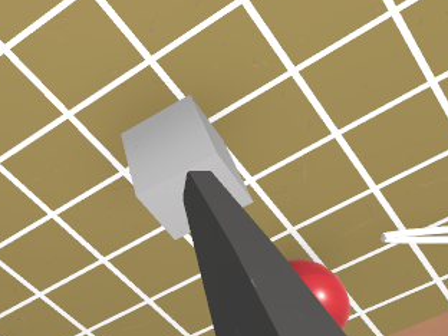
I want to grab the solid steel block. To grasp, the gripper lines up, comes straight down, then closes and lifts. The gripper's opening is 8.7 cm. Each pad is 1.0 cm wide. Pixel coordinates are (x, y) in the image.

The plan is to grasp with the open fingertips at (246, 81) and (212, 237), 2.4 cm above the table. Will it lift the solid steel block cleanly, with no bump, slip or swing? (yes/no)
no
